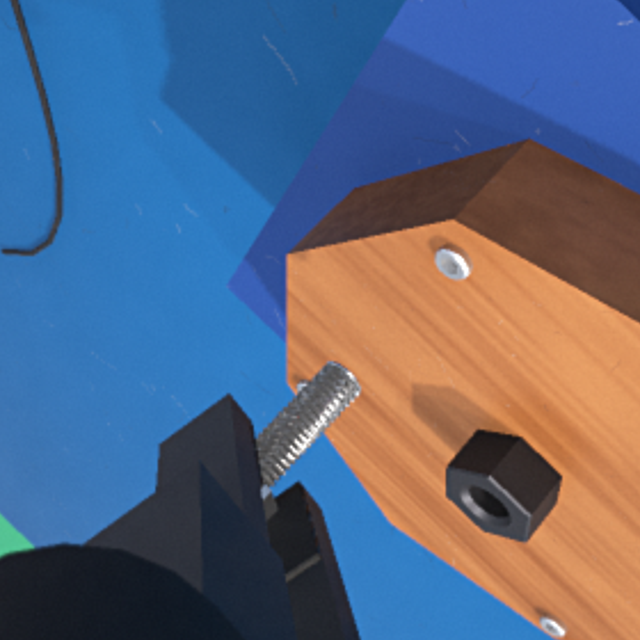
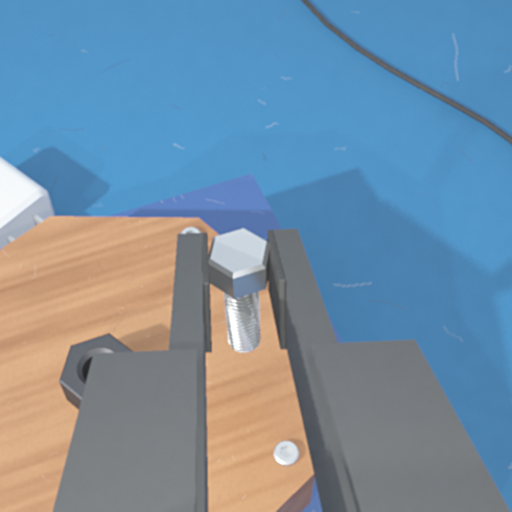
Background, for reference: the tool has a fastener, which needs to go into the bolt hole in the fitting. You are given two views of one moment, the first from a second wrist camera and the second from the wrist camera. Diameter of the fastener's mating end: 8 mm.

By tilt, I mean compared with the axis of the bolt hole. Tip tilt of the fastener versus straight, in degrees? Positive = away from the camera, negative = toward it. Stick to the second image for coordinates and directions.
-5°
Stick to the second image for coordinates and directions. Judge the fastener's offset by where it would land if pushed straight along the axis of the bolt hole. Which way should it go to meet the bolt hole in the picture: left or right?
Left
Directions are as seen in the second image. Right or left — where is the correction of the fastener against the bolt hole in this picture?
Left
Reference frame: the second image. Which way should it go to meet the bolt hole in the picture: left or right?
Left
